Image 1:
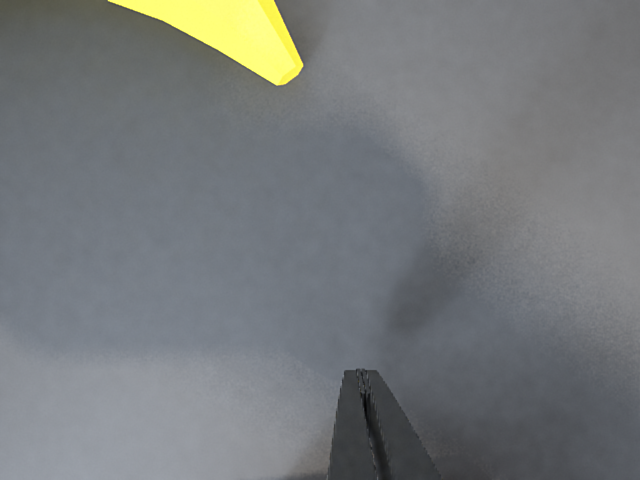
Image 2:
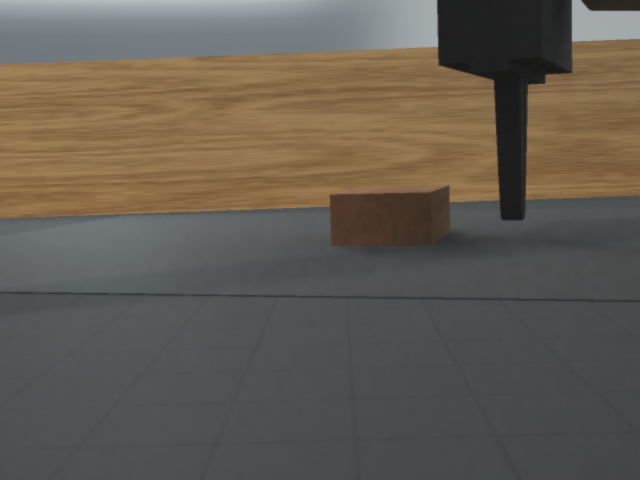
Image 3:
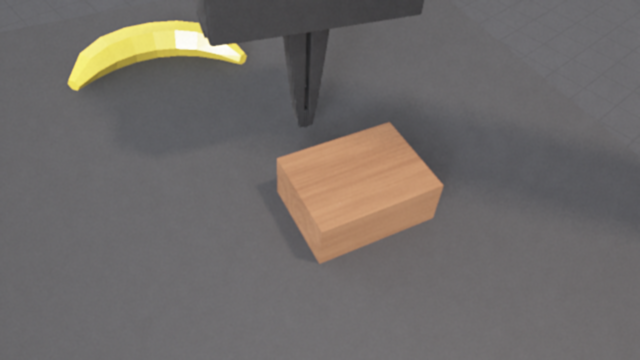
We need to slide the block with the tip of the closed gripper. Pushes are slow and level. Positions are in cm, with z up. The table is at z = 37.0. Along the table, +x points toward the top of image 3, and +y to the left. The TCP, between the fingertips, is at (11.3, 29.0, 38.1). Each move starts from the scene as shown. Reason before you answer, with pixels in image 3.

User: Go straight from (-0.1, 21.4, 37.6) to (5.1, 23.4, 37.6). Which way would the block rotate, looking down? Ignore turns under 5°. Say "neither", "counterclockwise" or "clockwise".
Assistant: Center of mass: (356, 188)
Path: (426, 261) to (385, 193)
Looking along the push, its line passes 2.2 cm right of the center of mass.
Pushing on the right turns it counterclockwise.
Answer: counterclockwise

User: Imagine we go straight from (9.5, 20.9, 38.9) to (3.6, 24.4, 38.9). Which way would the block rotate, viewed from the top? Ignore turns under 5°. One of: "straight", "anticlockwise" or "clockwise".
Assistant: Center of mass: (356, 188)
Path: (418, 134) to (374, 197)
Looking along the push, its line passes 1.4 cm left of the center of mass.
Pushing on the left turns it clockwise.
Answer: clockwise

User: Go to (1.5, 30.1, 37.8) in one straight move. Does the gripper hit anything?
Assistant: Path of the gripper's tip: (303, 121) to (282, 232)
Height above the table: 1.1 cm to 0.8 cm
After 4.5 cm, a finger hits the block at (308, 148).
Answer: Yes.

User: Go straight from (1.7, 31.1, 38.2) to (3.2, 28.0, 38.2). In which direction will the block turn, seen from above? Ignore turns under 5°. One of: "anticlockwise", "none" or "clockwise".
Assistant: Center of mass: (356, 188)
Path: (266, 226) to (317, 207)
Looking along the push, its line passes 0.1 cm right of the center of mass.
That leaves almost no lever to turn it.
Answer: none

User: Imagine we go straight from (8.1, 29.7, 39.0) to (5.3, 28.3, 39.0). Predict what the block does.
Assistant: Center of mass: (356, 188)
Path: (292, 144) to (312, 174)
Looking along the push, its line passes 2.2 cm right of the center of mass.
Pushing on the right turns it counterclockwise.
Answer: It slides, and turns counterclockwise by about 15° (seen from above).

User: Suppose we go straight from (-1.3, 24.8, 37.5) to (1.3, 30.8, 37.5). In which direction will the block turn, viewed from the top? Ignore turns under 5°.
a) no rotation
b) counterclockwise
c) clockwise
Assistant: Center of mass: (356, 188)
Path: (371, 277) to (270, 238)
Looking along the push, its line passes 5.1 cm left of the center of mass.
Pushing on the left turns it clockwise.
Answer: c

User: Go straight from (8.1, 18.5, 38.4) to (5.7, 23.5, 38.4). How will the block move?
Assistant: Center of mass: (356, 188)
Path: (453, 153) to (385, 178)
Looking along the push, its line passes 0.1 cm right of the center of mass.
That leaves almost no lever to turn it.
Answer: It slides along with almost no turn.

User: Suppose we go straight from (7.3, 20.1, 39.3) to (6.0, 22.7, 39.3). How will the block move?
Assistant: Center of mass: (356, 188)
Path: (435, 153) to (399, 165)
Looking along the push, its line passes 0.1 cm right of the center of mass.
That leaves almost no lever to turn it.
Answer: It slides along with almost no turn.
